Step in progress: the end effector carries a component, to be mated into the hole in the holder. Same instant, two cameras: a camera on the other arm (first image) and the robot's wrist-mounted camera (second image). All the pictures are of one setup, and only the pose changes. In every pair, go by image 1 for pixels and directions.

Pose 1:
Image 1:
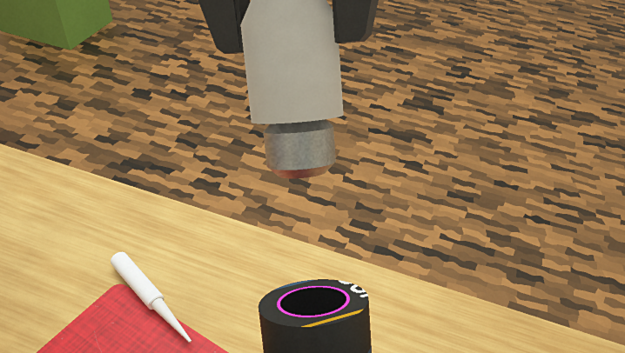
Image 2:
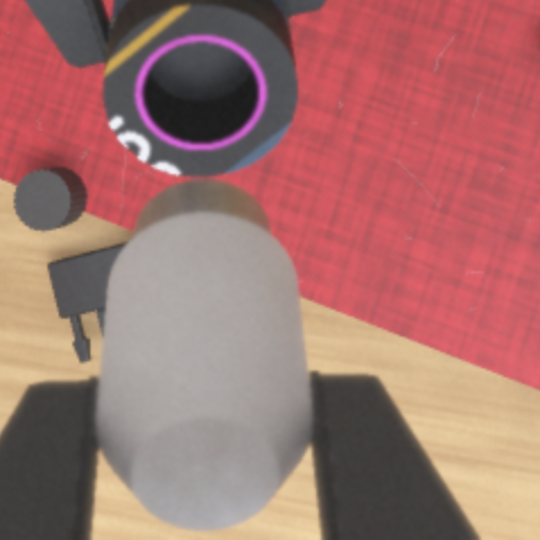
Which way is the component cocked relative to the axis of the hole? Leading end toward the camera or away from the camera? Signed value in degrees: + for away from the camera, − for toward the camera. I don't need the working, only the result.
0.0
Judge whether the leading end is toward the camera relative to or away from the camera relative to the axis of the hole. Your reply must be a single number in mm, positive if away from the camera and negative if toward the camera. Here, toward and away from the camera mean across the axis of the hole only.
0.0

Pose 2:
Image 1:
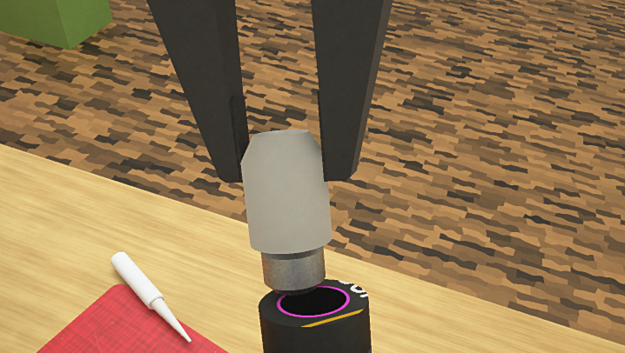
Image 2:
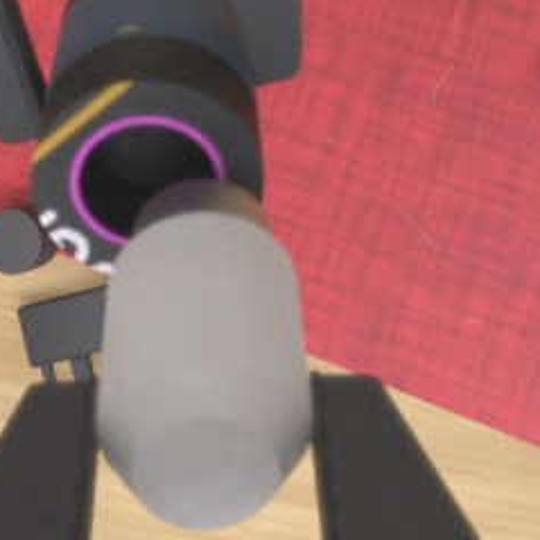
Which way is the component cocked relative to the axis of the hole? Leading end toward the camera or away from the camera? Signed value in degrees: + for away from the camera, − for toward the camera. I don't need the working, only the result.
0.0
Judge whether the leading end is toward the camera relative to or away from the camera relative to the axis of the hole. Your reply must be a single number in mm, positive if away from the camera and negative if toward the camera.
7.6

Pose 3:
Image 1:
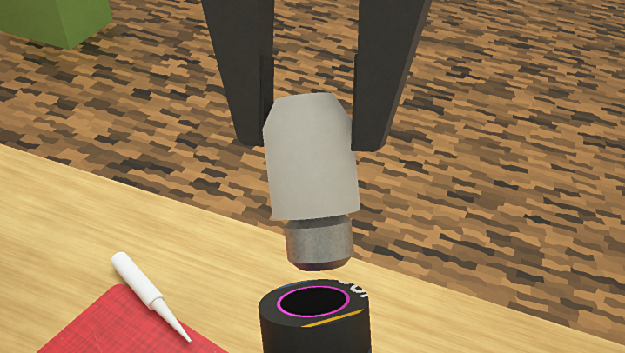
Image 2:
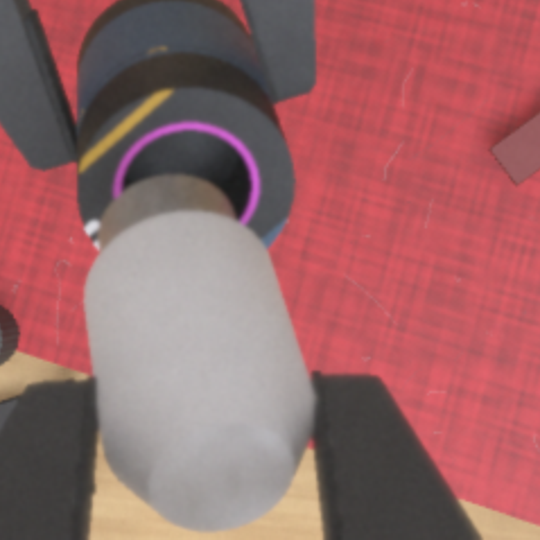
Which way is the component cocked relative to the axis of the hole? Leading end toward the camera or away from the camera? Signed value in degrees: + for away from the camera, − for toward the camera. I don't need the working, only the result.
-8.8
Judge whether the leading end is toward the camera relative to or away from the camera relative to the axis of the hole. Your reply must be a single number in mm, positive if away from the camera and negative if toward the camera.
-2.5

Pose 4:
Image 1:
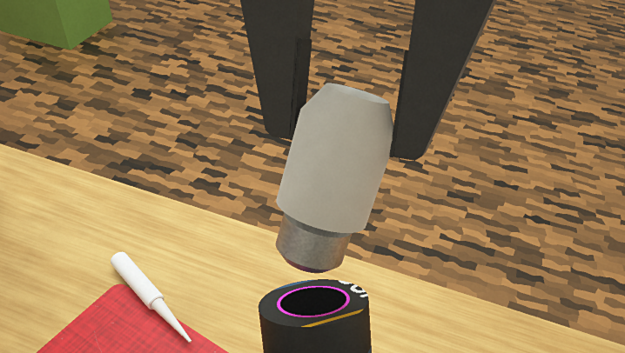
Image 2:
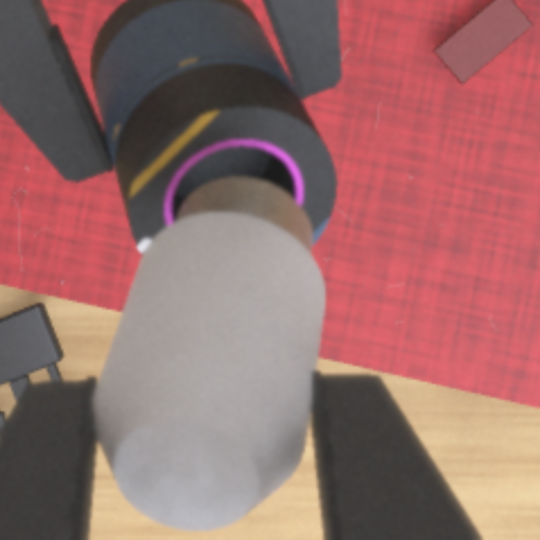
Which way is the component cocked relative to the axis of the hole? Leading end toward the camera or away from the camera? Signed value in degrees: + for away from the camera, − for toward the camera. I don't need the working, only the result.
7.3
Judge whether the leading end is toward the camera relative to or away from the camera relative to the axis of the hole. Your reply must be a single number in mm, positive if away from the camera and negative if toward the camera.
-5.9

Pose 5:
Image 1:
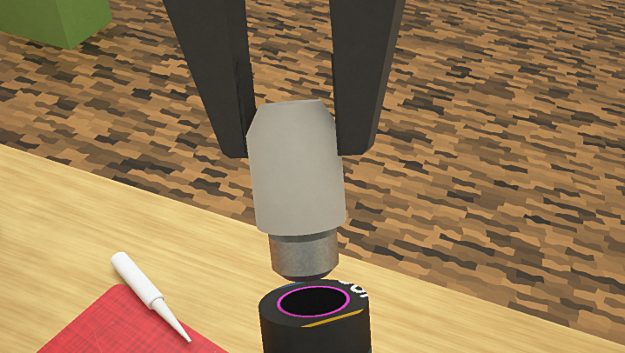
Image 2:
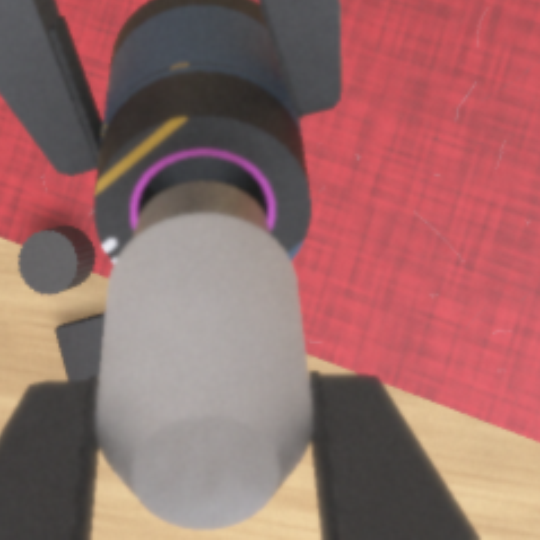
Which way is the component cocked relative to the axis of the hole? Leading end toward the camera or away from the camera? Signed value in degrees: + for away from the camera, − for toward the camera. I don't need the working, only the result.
0.2
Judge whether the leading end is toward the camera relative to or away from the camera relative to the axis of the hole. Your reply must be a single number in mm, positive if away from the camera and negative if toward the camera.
-3.6

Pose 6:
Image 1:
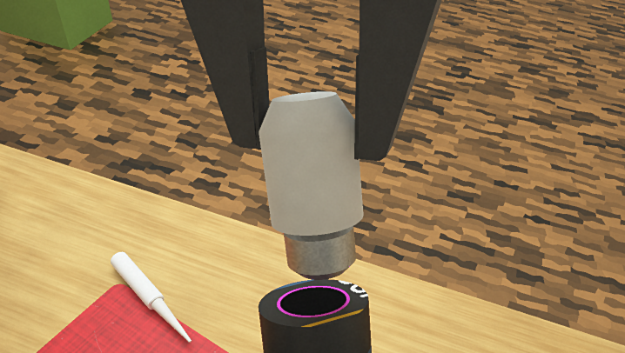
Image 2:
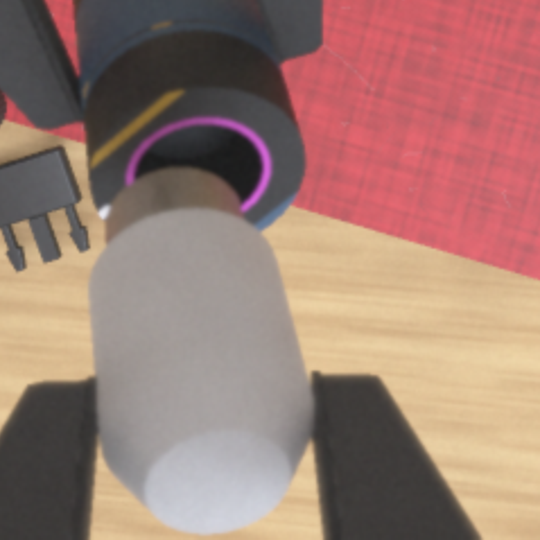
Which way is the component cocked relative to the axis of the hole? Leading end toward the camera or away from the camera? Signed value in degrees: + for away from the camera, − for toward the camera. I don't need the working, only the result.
4.2
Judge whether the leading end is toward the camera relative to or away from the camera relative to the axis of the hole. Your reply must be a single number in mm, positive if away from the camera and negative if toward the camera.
-5.7
